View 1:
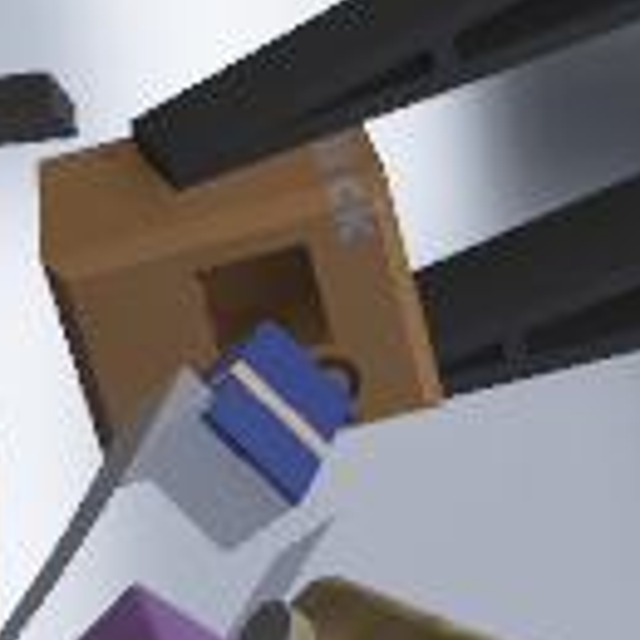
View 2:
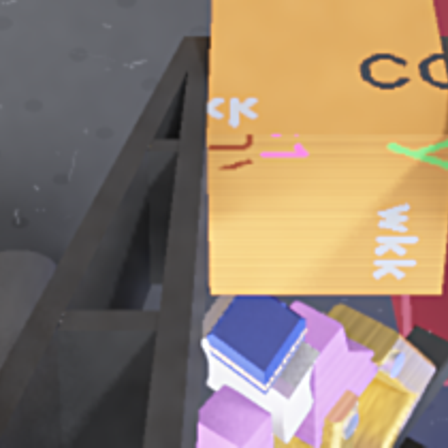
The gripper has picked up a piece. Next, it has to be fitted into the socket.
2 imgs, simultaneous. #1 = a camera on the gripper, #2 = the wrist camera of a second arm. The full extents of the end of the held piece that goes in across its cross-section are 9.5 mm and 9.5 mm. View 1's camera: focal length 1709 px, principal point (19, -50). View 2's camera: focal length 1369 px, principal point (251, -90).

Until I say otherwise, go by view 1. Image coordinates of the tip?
(277, 380)

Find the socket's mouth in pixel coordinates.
(264, 307)

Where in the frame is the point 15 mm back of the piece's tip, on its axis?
(209, 498)

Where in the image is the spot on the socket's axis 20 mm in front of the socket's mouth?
(297, 422)

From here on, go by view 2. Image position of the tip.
(256, 326)

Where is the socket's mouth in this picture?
(293, 215)

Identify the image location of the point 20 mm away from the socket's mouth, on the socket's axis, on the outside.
(291, 327)

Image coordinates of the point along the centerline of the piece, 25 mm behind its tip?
(258, 362)

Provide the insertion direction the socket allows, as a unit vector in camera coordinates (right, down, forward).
[0.00, -0.85, -0.53]

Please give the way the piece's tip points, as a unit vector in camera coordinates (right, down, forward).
[-0.02, -0.48, -0.88]

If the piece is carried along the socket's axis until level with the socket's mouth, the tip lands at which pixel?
(256, 211)

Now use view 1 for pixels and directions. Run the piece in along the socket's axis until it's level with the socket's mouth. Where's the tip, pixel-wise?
(246, 266)

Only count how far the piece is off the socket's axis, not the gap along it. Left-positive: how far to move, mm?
-0.7 mm

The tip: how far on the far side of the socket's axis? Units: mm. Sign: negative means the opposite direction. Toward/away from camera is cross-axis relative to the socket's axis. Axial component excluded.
-4.5

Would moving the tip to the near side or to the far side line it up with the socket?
Far side

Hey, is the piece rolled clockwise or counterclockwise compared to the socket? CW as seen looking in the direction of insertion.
Counterclockwise

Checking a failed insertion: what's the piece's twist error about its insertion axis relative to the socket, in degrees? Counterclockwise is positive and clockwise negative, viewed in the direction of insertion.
35.9°

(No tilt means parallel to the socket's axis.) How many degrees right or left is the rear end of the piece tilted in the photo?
29.0° left.

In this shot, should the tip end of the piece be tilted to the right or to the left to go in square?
It should be tilted to the left.

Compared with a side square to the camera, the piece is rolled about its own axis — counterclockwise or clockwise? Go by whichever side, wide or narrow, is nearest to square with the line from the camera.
Clockwise

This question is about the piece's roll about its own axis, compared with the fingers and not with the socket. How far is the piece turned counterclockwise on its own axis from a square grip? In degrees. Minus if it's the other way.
-3.2
